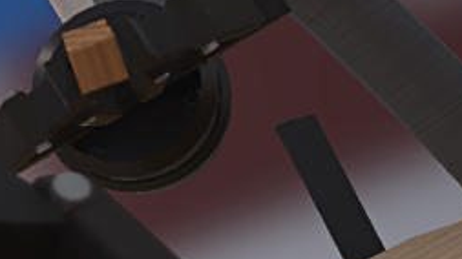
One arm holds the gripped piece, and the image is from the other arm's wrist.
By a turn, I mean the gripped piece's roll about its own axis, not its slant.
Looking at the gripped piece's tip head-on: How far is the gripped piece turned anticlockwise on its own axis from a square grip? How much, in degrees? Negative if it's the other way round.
-13
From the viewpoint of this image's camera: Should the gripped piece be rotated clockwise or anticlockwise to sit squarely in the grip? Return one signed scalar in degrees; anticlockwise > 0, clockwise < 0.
13
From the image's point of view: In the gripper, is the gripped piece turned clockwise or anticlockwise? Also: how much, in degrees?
clockwise, 13°
